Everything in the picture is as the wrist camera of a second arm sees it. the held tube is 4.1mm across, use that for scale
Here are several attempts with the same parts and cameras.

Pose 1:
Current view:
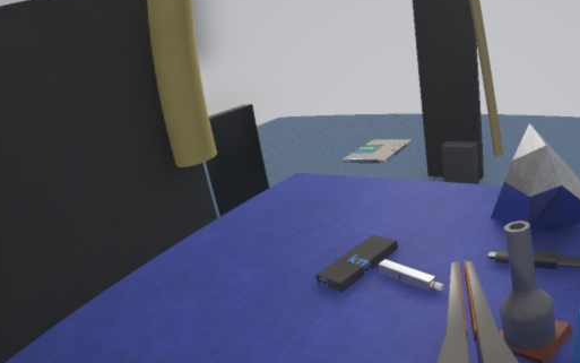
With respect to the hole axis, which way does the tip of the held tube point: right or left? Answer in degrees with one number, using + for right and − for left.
-1
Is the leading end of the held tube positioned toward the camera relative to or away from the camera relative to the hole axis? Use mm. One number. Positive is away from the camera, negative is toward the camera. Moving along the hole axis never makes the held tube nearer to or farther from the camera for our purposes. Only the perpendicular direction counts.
5.8
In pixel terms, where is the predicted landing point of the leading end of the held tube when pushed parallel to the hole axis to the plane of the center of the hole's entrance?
(508, 222)

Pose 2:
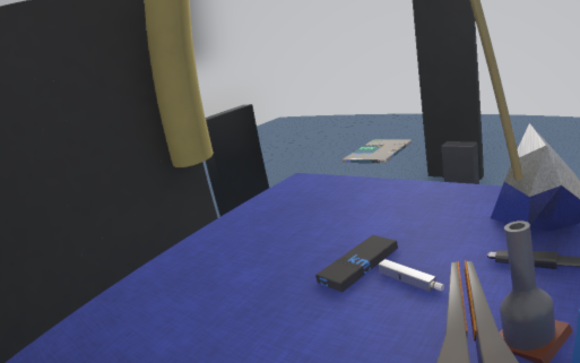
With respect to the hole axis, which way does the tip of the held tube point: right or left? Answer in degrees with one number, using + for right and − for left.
4
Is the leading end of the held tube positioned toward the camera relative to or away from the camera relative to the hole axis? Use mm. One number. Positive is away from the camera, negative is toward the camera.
6.2
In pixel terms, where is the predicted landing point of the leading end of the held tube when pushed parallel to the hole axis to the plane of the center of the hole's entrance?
(524, 219)

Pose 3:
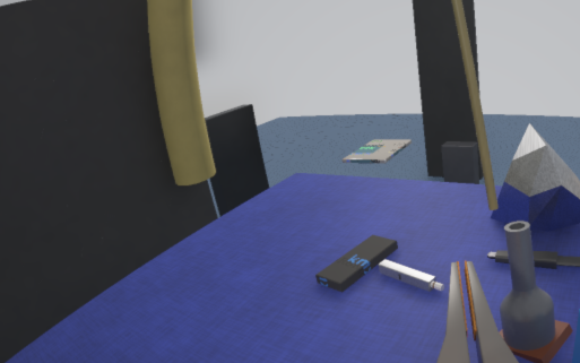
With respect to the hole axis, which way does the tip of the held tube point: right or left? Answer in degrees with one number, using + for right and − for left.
0
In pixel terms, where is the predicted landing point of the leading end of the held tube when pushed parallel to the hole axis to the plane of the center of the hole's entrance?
(496, 229)

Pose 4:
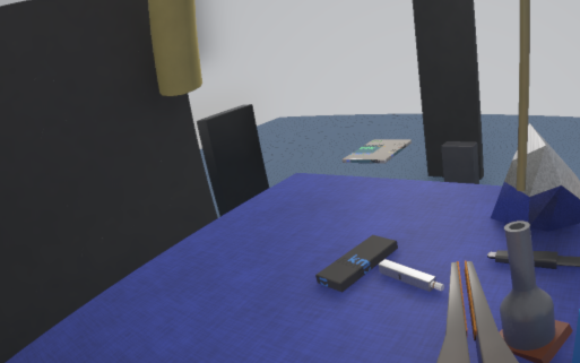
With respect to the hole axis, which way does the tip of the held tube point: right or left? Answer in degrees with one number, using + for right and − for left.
-9
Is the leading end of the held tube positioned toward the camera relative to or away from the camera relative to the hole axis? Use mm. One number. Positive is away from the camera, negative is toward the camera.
-0.2
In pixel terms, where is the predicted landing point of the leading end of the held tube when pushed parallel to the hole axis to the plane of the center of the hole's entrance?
(525, 225)

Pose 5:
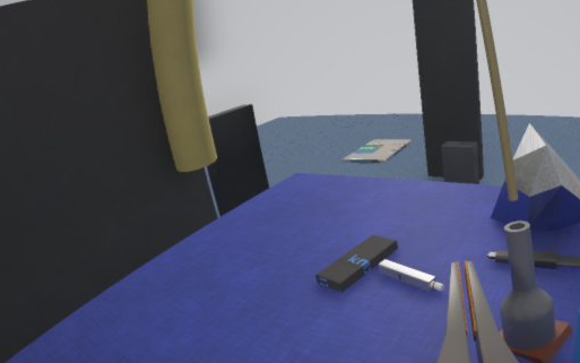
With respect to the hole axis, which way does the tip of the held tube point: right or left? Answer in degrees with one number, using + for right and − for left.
0
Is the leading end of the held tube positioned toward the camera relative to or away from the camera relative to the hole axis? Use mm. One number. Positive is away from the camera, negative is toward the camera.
0.0
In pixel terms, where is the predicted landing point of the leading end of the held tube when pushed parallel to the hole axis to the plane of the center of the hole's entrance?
(517, 226)

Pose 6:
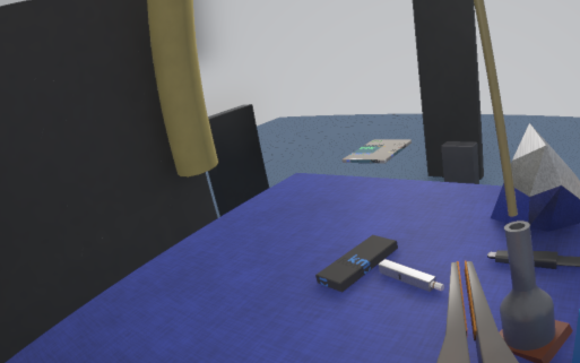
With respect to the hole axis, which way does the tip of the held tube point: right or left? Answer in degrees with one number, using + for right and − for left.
0
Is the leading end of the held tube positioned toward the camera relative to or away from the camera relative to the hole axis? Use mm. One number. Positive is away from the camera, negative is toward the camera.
0.8
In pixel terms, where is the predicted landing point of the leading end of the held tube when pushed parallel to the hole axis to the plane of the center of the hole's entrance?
(514, 225)

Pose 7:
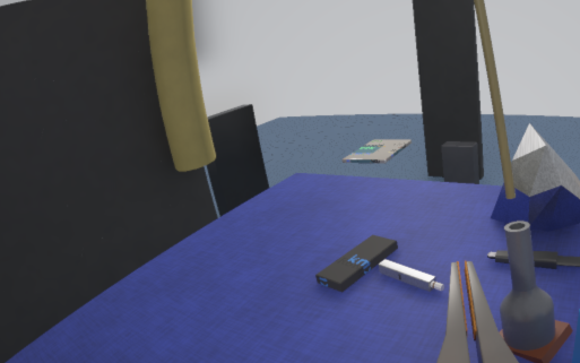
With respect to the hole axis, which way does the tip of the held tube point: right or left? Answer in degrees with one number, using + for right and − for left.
0
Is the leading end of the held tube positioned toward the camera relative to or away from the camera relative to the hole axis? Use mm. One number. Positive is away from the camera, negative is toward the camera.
-0.9
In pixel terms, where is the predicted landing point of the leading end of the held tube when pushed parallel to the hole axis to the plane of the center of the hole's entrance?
(515, 227)
